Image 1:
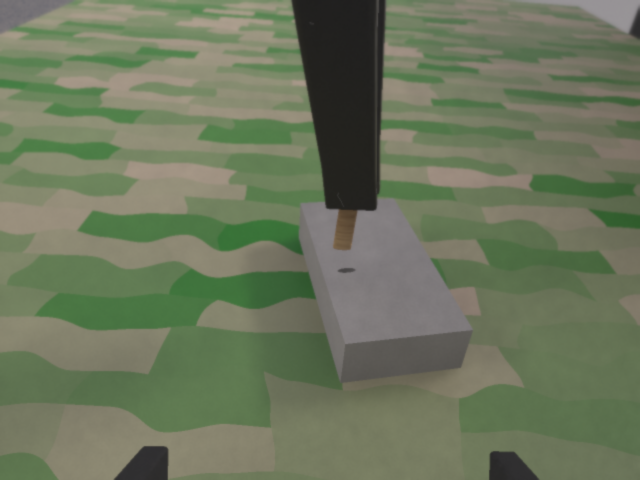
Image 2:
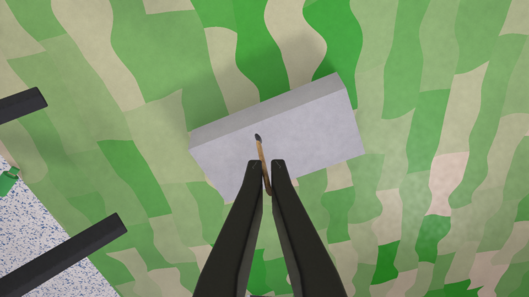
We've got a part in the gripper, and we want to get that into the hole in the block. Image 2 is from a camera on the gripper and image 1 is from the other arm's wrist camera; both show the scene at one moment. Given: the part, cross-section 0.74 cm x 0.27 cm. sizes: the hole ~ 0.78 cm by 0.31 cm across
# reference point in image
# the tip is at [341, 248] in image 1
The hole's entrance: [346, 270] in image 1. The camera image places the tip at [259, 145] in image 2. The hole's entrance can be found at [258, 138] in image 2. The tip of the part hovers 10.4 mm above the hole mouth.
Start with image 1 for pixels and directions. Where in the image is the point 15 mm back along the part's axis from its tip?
[347, 215]

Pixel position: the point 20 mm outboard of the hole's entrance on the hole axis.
[351, 229]

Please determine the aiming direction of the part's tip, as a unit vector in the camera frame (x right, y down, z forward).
[-0.13, 0.85, 0.51]

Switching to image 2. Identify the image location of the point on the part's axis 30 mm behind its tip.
[267, 185]

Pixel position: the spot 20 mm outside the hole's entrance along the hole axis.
[260, 160]

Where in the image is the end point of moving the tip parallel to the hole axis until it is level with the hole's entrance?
[258, 134]

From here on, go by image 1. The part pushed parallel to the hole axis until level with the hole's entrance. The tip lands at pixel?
[339, 269]

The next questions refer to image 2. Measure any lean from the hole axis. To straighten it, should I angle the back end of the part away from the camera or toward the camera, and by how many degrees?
Toward the camera, 3 degrees

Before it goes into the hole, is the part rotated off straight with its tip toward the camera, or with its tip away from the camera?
It's rotated with its tip toward the camera.

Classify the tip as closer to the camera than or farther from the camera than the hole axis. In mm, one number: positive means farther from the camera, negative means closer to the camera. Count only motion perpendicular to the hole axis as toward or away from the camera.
-2.9

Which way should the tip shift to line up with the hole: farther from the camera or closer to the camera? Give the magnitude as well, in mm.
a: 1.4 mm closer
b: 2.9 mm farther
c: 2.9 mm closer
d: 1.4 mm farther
b

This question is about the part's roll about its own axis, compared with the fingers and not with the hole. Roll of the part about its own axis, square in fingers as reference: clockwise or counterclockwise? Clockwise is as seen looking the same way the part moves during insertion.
Counterclockwise

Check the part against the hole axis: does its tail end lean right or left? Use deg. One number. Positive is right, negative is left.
5

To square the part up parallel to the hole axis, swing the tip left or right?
Right

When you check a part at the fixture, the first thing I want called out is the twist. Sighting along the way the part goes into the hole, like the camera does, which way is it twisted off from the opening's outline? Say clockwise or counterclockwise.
clockwise

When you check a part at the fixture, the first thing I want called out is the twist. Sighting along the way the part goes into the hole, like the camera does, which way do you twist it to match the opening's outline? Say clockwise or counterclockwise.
counterclockwise

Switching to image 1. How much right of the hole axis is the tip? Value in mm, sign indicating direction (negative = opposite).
-2.9
